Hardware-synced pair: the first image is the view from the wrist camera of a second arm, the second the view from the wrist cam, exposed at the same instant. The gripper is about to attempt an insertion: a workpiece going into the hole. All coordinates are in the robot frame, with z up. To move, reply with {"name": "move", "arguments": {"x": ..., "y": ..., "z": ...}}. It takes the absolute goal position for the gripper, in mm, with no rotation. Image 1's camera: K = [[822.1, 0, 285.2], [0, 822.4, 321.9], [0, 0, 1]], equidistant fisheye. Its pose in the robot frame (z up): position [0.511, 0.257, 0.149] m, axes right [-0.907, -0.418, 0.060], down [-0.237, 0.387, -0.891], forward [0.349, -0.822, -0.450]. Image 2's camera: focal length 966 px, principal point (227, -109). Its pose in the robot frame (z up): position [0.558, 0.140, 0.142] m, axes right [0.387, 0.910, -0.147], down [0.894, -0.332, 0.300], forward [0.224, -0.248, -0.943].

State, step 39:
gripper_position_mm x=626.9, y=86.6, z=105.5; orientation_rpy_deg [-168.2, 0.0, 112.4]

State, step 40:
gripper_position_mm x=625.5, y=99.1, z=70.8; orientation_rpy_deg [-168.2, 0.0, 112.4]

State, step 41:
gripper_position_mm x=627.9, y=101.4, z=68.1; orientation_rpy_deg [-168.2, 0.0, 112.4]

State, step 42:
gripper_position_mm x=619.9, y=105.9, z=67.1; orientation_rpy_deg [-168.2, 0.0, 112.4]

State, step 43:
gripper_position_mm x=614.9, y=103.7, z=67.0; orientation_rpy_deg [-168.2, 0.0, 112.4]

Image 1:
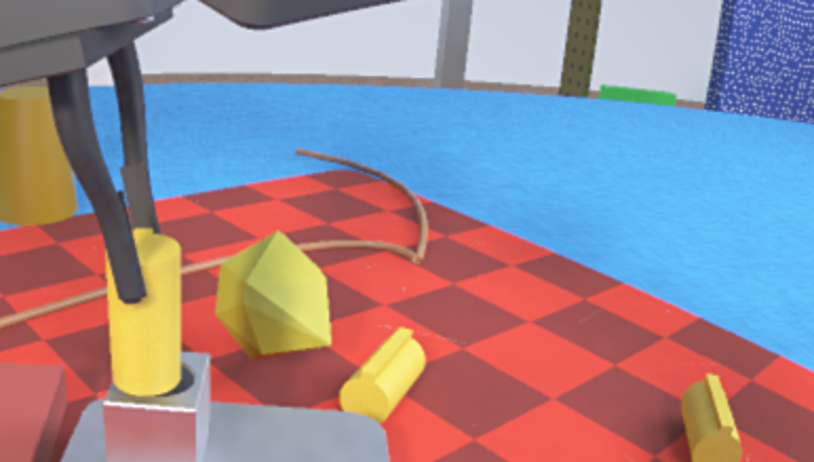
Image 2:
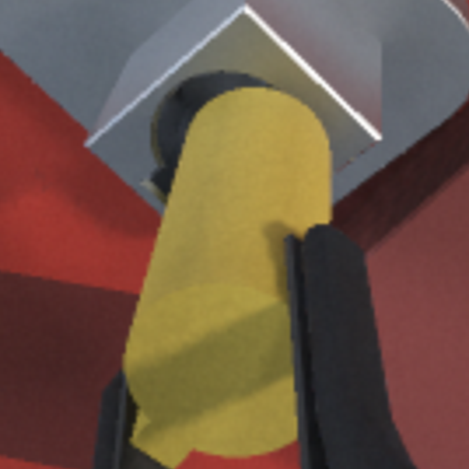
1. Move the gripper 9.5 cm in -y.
{"name": "move", "arguments": {"x": 614.9, "y": 8.7, "z": 67.0}}
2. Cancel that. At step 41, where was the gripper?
x=627.9, y=101.4, z=68.1
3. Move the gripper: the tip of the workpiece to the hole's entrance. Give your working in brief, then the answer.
Now at x=614.9, y=103.7, z=67.0
Move by x=-1.7, y=-3.4, z=-1.4
x: 614.9 - 1.7 = 613.2
y: 103.7 - 3.4 = 100.3
z: 67.0 - 1.4 = 65.6
Answer: {"name": "move", "arguments": {"x": 613.2, "y": 100.3, "z": 65.6}}
